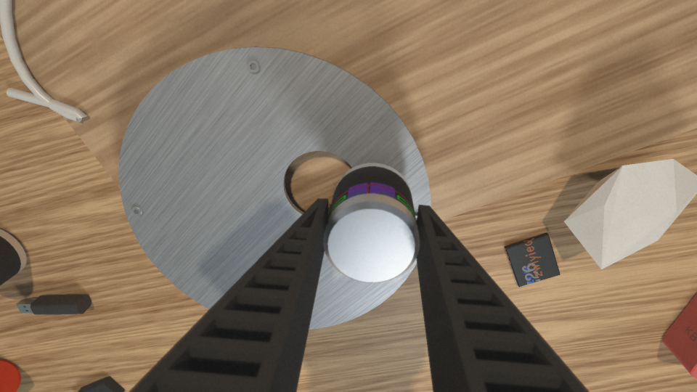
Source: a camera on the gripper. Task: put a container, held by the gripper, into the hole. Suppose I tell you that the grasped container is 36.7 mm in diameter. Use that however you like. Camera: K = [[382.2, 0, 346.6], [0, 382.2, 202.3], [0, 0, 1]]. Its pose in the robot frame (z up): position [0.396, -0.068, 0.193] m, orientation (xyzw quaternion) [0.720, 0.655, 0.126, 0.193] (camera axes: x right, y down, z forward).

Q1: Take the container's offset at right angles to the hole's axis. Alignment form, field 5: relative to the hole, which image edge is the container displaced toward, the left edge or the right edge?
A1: Right edge
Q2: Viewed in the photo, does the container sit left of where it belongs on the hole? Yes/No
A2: No
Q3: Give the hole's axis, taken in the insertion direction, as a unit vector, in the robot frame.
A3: [0.00, 0.00, -1.00]
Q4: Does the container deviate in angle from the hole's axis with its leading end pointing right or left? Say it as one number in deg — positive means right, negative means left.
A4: 0
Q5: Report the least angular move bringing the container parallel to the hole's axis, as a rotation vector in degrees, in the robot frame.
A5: [0, 0, 0]
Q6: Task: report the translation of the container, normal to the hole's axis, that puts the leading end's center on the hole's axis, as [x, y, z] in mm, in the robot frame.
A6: [-3.2, -25.8, 0.0]
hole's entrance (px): (320, 187)
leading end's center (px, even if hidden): (372, 197)
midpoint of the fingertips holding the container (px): (371, 219)
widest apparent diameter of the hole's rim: 76 px
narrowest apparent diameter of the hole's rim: 68 px
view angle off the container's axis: 26°
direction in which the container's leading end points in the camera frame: [0.07, -0.44, 0.89]
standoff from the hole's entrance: 9.4 mm
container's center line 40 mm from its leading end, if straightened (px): (371, 242)
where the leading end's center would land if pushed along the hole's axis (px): (372, 189)
